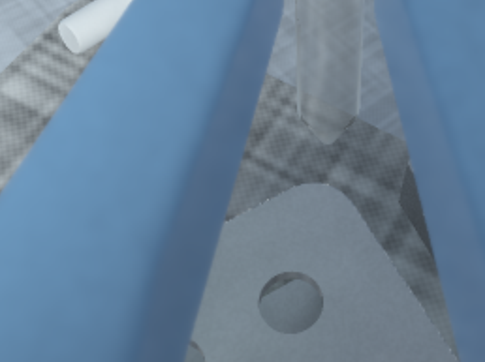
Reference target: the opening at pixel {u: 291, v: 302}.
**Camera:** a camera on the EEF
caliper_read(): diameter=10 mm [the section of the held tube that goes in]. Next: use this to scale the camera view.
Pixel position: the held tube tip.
[327, 137]
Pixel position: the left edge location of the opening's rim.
[258, 302]
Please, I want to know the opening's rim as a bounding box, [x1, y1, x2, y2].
[258, 271, 323, 333]
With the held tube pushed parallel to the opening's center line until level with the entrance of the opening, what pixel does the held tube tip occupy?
[326, 264]
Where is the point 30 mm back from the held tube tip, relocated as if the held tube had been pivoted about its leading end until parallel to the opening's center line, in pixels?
[329, 21]
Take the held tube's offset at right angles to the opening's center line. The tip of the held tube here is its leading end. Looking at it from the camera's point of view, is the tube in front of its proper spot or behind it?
behind
